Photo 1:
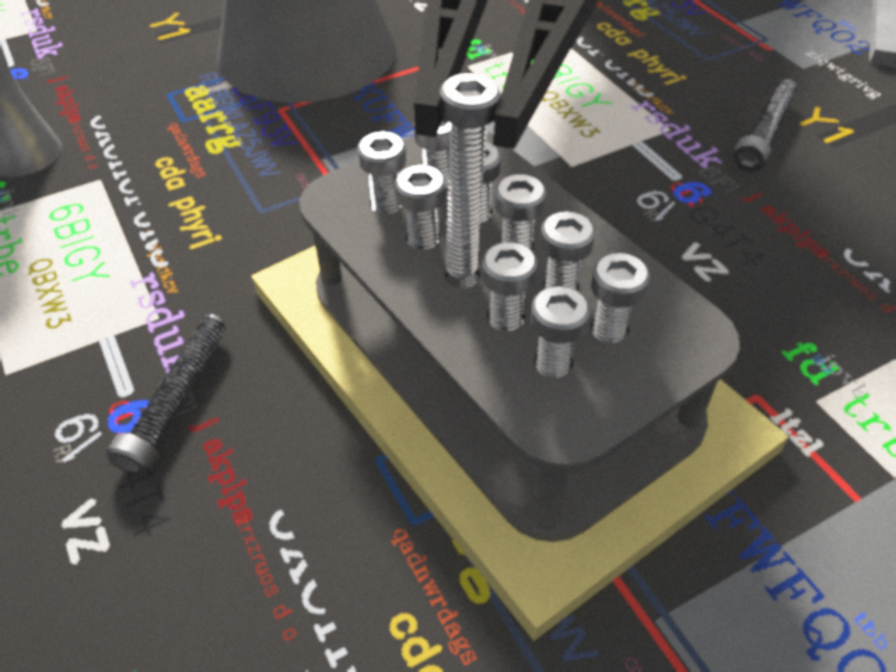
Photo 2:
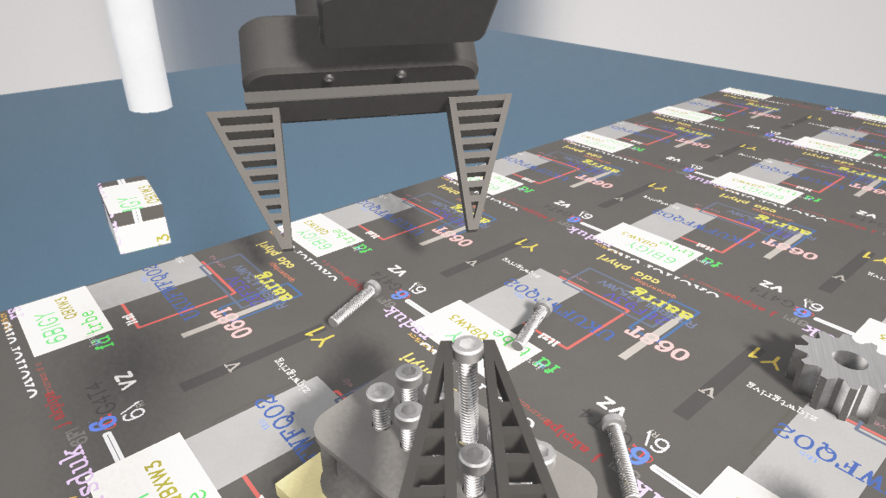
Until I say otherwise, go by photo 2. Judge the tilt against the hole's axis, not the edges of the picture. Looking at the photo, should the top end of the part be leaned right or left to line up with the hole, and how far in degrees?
Right, 2.0°
